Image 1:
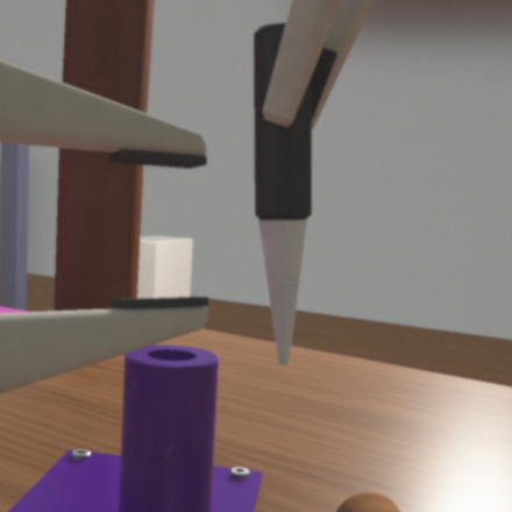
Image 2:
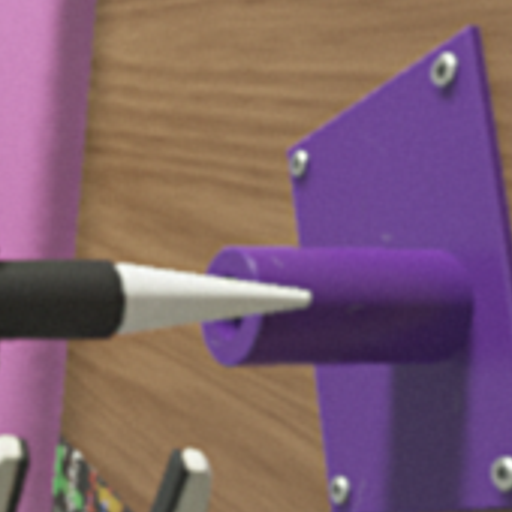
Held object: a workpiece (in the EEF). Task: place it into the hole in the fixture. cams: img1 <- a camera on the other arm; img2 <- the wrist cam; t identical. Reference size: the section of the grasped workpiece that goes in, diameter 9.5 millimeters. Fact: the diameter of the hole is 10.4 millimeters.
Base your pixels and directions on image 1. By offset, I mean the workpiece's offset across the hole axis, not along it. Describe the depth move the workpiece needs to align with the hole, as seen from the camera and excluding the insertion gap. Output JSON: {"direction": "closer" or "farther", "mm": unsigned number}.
{"direction": "farther", "mm": 7}
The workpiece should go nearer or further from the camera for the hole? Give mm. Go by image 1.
Further, 7 mm.
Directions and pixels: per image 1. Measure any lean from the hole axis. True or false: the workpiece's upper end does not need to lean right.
false
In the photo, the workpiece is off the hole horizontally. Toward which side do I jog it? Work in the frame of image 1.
The left side
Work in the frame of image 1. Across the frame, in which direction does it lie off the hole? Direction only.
right
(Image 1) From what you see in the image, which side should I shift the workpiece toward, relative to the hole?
The left
